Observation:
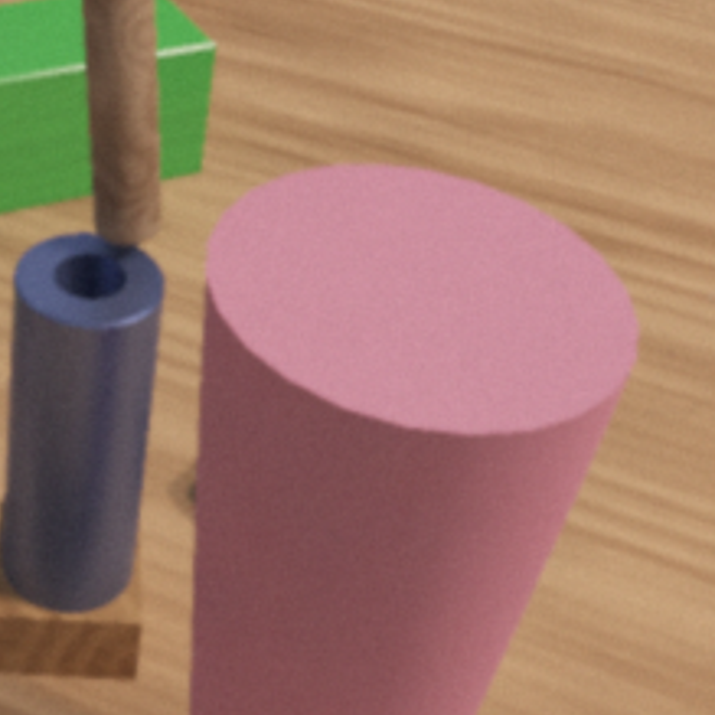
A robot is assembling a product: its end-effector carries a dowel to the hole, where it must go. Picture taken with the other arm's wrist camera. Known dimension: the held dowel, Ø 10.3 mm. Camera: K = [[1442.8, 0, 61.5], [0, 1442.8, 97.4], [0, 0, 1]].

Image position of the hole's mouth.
(89, 276)

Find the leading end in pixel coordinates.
(128, 232)

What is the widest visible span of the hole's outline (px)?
74

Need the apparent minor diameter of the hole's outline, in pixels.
46

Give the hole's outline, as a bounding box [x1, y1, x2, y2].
[53, 253, 126, 299]

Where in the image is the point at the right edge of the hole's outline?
(126, 279)

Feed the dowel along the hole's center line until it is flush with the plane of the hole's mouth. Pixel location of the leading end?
(127, 245)

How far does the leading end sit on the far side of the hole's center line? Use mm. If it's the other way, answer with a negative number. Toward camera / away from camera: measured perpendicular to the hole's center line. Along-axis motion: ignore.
8

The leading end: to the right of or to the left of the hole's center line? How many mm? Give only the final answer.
5 mm right

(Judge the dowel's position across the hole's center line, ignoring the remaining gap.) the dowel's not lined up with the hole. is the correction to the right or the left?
to the left

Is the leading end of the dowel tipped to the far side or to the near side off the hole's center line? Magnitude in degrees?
3.9 degrees to the near side

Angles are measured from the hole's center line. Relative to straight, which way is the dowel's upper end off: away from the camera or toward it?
Its upper end is off away from the camera.
